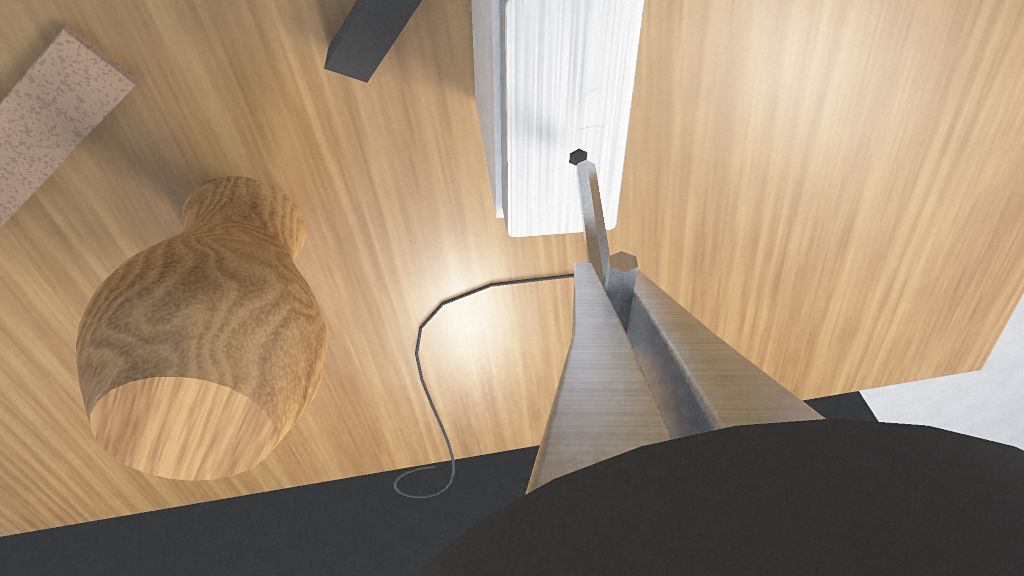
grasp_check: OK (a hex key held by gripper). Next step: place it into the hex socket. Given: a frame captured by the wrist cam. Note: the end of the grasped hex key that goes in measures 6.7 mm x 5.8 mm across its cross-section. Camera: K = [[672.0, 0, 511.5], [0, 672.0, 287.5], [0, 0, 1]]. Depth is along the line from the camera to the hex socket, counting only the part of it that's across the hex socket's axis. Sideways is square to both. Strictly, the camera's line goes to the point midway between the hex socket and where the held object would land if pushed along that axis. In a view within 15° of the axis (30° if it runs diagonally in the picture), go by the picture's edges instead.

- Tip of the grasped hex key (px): [585, 167]
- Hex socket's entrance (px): [578, 157]
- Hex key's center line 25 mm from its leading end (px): [592, 216]
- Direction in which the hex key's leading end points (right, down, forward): [0.00, -0.69, 0.73]
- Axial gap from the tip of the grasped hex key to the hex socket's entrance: 11 mm
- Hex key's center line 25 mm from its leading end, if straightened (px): [603, 213]
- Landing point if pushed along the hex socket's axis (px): [578, 150]
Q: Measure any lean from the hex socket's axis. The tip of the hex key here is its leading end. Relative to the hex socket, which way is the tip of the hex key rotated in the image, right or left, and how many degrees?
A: Right, 7 degrees
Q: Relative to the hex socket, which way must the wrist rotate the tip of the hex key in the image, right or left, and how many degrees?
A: Left, 7 degrees
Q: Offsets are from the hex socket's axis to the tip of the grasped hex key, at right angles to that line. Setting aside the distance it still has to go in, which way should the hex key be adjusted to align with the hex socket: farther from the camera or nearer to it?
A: Farther
